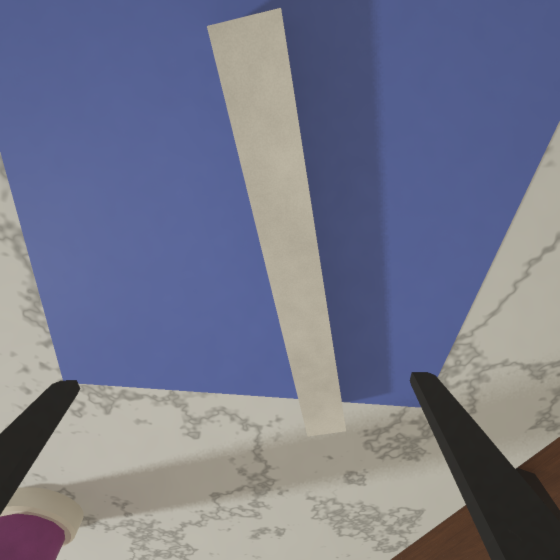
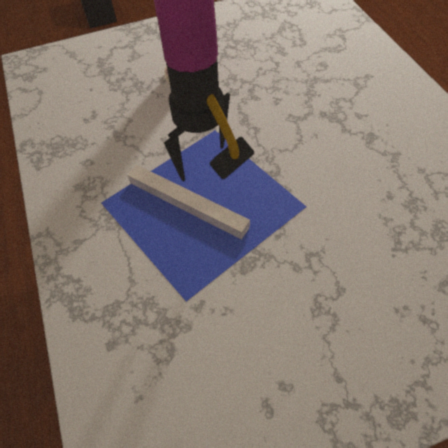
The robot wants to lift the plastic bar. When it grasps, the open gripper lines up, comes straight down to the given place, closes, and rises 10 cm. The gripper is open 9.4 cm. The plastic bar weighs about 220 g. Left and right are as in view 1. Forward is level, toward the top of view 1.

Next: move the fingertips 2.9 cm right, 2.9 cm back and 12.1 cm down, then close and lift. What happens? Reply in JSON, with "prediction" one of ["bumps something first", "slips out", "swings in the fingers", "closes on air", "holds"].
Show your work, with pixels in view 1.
Open fingertips: [234, 272] and [380, 269]
Their height above the table: 1.4 cm
Way in: clear.
The fingers overlap it by 1.3 cm from their tips.
Width at the pads: 3.2 cm
Once gripped, the pads press on it about 10° from head-on.
Weight: about 220 g
Center of mass: [297, 281], 0.9 cm horizontally from the middle of where it's gripped
The pads can hold that.
Answer: {"prediction": "holds"}
